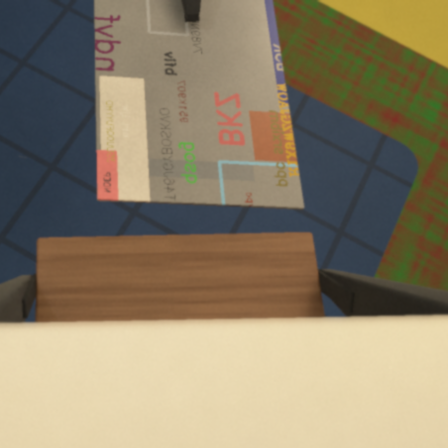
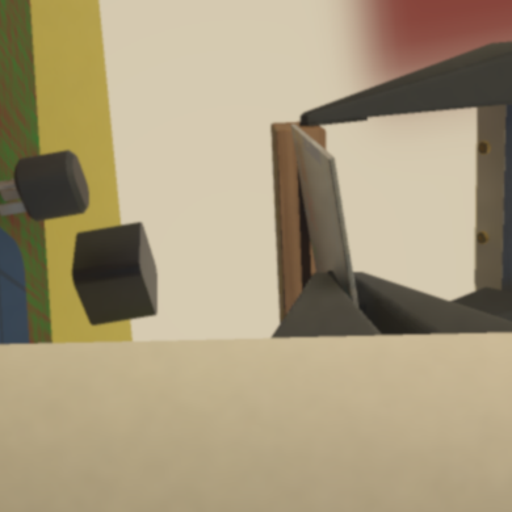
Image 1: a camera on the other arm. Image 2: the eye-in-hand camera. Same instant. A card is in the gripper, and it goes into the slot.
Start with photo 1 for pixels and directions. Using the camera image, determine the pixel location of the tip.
[202, 204]

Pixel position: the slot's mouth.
[171, 245]

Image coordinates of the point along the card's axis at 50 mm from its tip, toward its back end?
[189, 48]

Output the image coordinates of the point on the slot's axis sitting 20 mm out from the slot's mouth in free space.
[167, 175]

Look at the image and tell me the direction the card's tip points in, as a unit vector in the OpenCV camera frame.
[0.01, 0.94, -0.35]

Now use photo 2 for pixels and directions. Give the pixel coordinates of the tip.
[310, 229]

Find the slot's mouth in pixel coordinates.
[305, 252]

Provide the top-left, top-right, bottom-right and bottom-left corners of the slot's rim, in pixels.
[296, 149], [307, 148], [314, 349], [304, 349]

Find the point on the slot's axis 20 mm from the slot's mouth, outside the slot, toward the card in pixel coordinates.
[312, 269]

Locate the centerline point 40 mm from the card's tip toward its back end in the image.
[327, 265]

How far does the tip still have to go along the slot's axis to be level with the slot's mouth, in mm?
10.9 mm

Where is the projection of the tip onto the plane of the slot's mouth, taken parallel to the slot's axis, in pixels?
[306, 221]

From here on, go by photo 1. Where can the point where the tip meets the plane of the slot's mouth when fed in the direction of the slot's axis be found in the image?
[205, 243]

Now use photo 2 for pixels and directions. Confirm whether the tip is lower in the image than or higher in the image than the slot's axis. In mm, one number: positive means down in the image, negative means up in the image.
-8.5

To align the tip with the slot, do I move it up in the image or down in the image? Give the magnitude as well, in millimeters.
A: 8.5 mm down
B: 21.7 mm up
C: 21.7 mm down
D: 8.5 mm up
A

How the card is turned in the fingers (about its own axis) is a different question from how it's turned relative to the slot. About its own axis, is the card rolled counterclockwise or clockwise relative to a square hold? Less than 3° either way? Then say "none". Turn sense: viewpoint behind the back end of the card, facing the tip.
Counterclockwise

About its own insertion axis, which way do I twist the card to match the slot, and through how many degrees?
Clockwise, through 8 degrees.

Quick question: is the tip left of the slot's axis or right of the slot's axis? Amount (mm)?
Right, 0.2 mm
